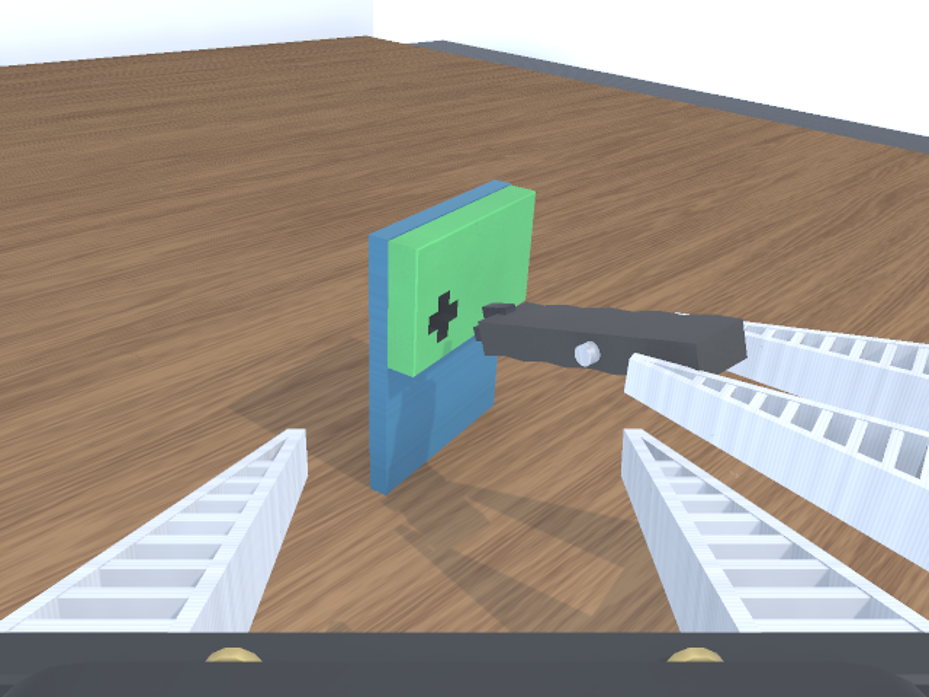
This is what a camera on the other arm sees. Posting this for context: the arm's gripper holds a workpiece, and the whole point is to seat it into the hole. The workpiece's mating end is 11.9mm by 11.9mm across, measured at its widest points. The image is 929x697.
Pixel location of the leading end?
(491, 326)

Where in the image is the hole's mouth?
(443, 316)

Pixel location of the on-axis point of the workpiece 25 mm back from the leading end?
(560, 334)

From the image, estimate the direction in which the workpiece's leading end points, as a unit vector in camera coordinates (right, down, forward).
[-0.62, -0.09, 0.78]

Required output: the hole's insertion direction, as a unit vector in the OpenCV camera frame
[-0.84, -0.29, 0.45]

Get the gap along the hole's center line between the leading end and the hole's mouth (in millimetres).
14

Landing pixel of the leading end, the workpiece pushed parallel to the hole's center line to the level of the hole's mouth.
(446, 312)

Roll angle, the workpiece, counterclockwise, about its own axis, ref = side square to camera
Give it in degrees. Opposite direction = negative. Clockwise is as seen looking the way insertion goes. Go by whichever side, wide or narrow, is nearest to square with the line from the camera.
+22

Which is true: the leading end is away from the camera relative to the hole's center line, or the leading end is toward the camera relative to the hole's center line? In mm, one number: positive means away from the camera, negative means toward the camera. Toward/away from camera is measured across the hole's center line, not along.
+1

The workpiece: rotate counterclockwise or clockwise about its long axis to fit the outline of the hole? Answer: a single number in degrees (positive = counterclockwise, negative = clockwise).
0

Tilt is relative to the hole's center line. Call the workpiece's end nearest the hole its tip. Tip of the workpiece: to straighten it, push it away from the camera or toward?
Toward

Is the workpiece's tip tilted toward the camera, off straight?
No.

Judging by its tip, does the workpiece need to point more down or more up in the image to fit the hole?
up
